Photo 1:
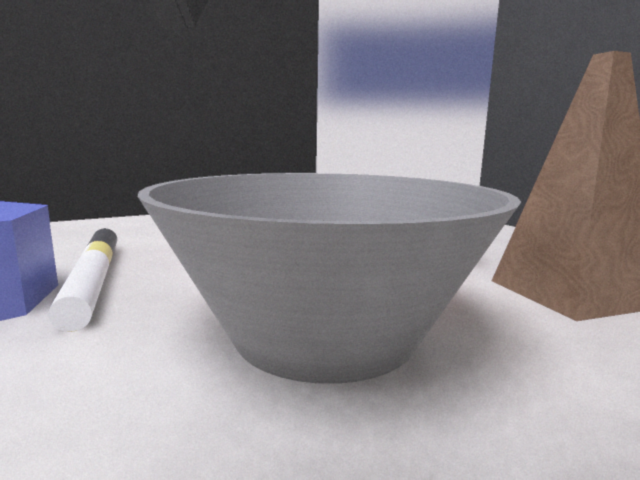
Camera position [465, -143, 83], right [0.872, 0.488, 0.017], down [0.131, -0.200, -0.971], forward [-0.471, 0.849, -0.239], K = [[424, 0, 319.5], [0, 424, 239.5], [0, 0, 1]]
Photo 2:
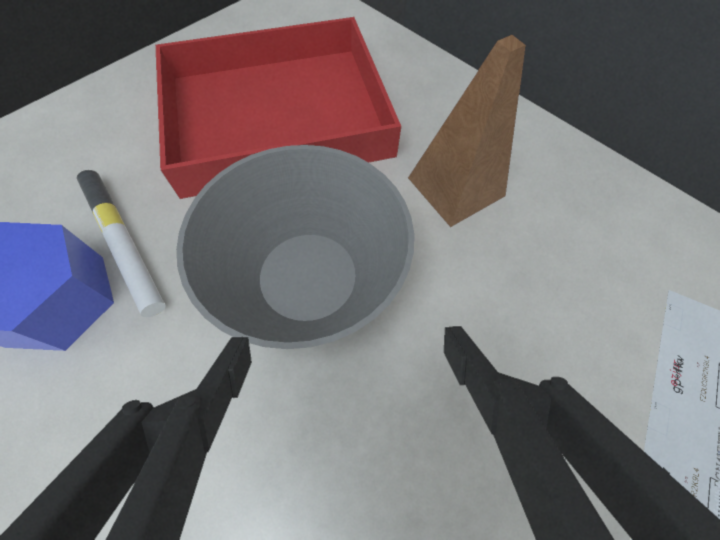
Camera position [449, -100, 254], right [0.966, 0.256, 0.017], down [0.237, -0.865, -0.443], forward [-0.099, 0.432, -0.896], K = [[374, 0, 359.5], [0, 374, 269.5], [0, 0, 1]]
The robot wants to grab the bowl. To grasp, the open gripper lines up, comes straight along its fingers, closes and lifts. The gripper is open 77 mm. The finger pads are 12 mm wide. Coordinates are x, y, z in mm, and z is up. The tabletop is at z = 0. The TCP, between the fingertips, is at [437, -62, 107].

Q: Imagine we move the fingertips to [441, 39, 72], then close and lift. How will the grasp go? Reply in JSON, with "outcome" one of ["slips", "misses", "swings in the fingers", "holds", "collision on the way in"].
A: {"outcome": "misses"}

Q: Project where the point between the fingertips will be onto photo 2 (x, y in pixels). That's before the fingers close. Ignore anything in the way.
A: [402, 201]

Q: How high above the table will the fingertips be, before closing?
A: 72 mm

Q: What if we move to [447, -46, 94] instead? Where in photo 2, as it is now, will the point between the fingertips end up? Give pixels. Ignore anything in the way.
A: [381, 323]

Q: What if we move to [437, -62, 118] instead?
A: [347, 336]

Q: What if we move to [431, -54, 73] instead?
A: [342, 345]

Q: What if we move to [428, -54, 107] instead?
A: [332, 321]

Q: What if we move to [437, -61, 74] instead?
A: [349, 360]

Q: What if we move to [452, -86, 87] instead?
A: [368, 420]

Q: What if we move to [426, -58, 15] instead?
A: [335, 373]
